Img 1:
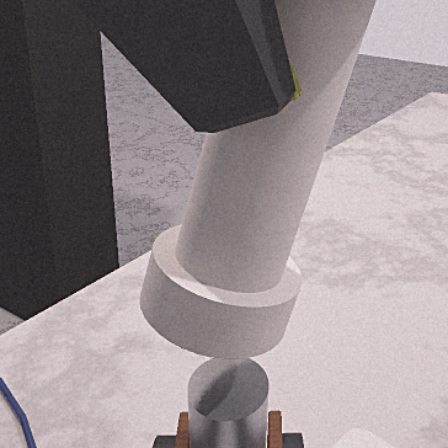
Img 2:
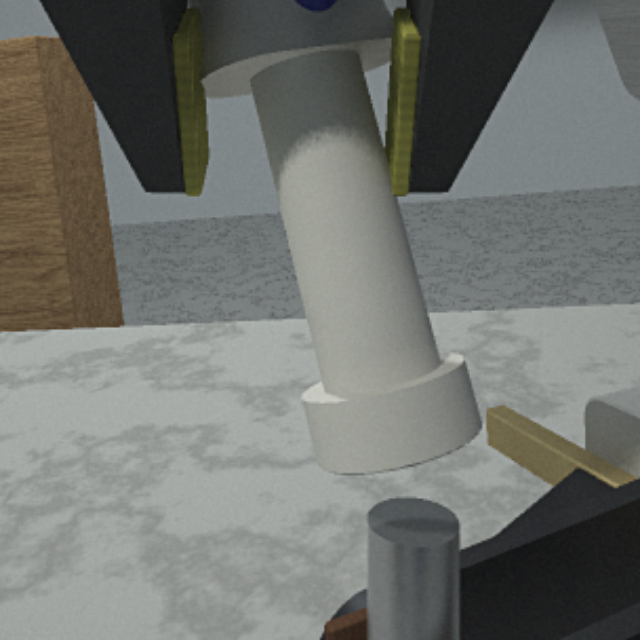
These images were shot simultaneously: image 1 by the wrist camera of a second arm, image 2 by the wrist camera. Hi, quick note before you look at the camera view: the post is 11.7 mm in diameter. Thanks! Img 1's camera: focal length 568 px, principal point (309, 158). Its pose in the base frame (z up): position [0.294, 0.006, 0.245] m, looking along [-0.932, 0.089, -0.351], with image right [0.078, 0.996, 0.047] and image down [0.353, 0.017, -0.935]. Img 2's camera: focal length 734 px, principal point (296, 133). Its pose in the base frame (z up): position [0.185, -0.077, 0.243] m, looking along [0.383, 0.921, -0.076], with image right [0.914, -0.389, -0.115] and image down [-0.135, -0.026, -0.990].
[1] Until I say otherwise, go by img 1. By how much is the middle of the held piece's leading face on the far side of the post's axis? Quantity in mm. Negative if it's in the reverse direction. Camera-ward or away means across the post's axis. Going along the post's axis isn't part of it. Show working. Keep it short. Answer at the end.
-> Img 1: leading end at (214, 309), post at (228, 385)
Img 2: leading end at (399, 443), post at (413, 520)
Let g be the gap along the axis, d the offset away from img 1's camera, and s the offset to the right in img 1
s ≈ -2.0 mm
In img 1 it looks 10.0 mm out along the axis: 0.65 g + 0.76 d + 0.01 s = 10.0
In img 2 it looks 8.3 mm out along the axis: 0.88 g - 0.28 d + 0.38 s = 8.3
Solving: g = 11.4 mm, d = 3.4 mm
Final answer: +3.4

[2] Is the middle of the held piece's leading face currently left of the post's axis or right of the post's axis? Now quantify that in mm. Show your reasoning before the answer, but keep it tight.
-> Leading end at (214, 309), post at (228, 385)
Gap along the axis ≈ 11.4 mm
Pushed straight on, it lands at (215, 367)
Its miss has a component of 13.5 px left
Scale that way ≈ 6.89 px/mm
Offset = 13.5 / 6.89 = 2.0 mm
Final answer: left, 2.0 mm

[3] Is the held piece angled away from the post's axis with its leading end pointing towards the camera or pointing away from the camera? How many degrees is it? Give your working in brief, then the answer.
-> If it were straight, the held piece would be seen about 47° from end-on
It's seen about 56° from end-on
Its rear end leans 56 - 47 = 9° away from the camera, so its leading end points towards the camera
Final answer: towards, 9°
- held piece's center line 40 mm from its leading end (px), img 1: (299, 32)
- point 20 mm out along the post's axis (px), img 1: (229, 277)
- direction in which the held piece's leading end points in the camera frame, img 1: [-0.30, 0.91, 0.29]
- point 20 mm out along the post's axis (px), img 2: (413, 363)
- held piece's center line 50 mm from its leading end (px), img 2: (301, 57)
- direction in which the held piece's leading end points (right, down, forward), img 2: [0.24, 0.96, -0.16]
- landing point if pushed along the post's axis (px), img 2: (399, 535)

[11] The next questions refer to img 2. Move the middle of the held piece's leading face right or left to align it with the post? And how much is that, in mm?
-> right, 1.7 mm

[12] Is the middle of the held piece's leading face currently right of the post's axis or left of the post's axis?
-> left
